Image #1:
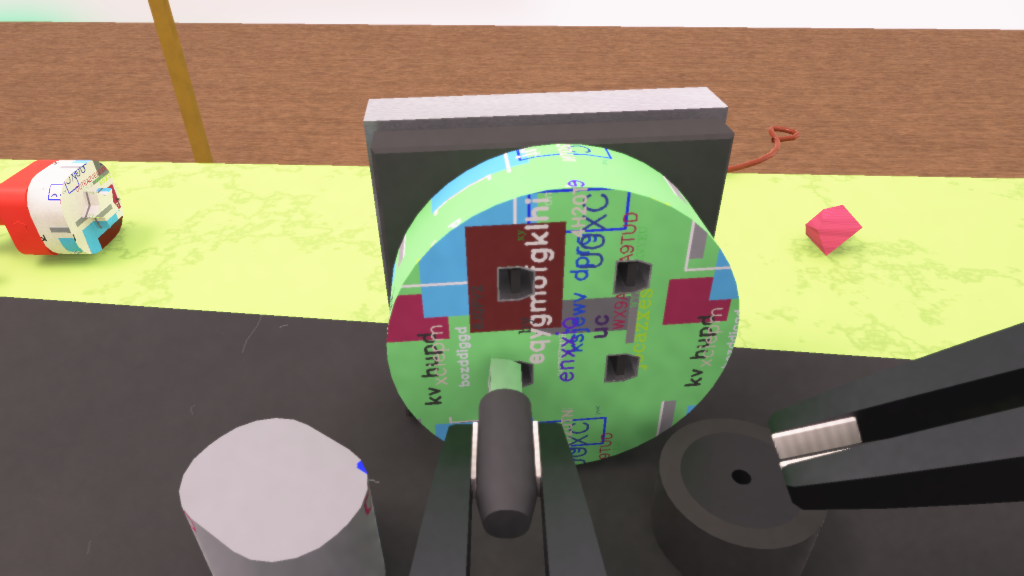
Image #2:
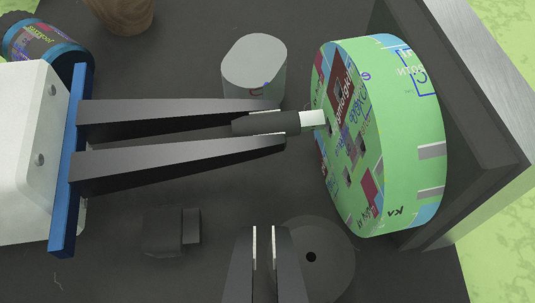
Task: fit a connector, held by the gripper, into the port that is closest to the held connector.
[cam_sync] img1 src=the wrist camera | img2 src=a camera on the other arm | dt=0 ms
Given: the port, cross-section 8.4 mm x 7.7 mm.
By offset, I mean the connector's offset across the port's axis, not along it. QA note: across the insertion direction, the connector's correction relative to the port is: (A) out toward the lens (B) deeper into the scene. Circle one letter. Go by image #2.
B

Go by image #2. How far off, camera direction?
1.3 mm too close to the camera.

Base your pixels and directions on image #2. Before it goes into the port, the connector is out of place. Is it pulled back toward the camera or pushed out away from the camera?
Pulled back

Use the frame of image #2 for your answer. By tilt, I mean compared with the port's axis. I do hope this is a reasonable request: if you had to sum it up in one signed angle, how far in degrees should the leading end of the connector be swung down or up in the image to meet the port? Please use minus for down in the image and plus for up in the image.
+4°

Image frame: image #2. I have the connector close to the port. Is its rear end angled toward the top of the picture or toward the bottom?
Top

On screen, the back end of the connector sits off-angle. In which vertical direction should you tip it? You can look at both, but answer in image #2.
Down

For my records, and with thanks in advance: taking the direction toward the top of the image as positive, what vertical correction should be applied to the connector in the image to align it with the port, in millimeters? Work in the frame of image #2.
-4.5 mm

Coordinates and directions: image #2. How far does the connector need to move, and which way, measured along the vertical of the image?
4.5 mm toward the bottom

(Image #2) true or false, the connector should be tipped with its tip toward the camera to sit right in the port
false

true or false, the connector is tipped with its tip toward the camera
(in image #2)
true
